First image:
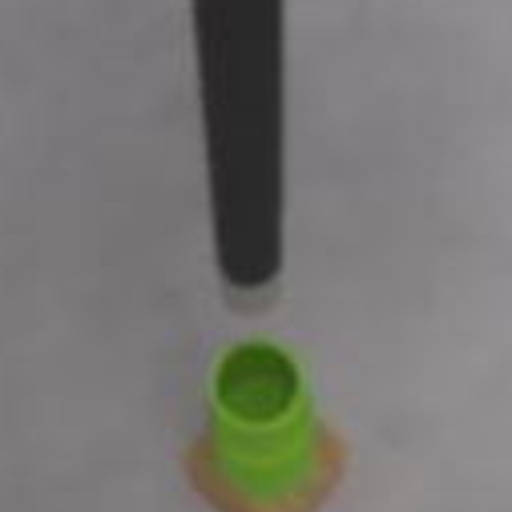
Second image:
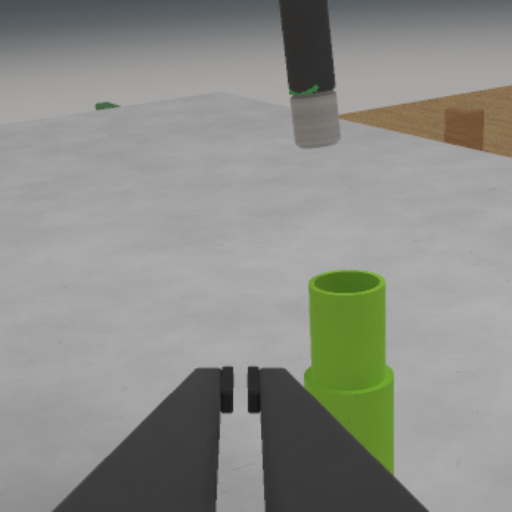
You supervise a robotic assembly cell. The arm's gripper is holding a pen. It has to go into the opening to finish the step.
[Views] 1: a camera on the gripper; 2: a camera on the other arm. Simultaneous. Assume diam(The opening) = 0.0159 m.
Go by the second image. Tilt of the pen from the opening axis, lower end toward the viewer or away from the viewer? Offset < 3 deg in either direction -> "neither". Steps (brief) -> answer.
If it were straight, the pen would be seen about 78° from end-on
It's seen about 83° from end-on
Its top leans 83 - 78 = 5° away from the viewer, so its lower end points toward the viewer
=> Toward

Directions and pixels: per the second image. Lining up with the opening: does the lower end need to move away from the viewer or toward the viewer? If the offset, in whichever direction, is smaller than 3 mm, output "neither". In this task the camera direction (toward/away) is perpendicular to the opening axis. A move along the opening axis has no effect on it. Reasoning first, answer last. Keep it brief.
The second image: lower end at [318, 145], opening at [346, 282]
The first image: lower end at [250, 291], opening at [256, 383]
Let g be the gap along the axis, d the offset away from the second image's camera, and s the offset to the right in the second image
s ≈ -6.0 mm
In the second image it looks 32.1 mm out along the axis: 0.94 g + 0.33 d = 32.1
In the first image it looks 0.9 mm across the axis (right is positive): 0.85 d + 0.52 s = 0.9
Solving: g = 32.5 mm, d = 4.7 mm
=> Toward

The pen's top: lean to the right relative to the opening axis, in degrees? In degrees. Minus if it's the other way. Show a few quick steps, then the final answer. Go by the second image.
Lower end at [318, 145]
30 mm back along its center line: [304, 11]
If it were straight, that would be at [314, 10]
The difference has a component of 10.5 px to the left
At about 4.47 px/mm, that's 10.5 / 4.47 = 2.3 mm
Its top leans asin(2.3 / 30) = 4° that way, so its lower end points to the right
=> -4

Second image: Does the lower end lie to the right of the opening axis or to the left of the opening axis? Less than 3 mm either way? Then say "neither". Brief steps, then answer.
Lower end at [318, 145], opening at [346, 282]
Gap along the axis ≈ 32.4 mm
Pushed straight in, it lands at [322, 276]
Its miss has a component of 24.7 px to the left
Scale that way ≈ 4.11 px/mm
Offset = 24.7 / 4.11 = 6.0 mm
=> Left
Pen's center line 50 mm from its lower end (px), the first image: [243, 133]
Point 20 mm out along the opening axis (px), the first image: [253, 354]
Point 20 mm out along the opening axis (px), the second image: [345, 201]
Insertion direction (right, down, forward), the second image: [0.06, 0.92, 0.39]
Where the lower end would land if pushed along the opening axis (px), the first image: [256, 344]
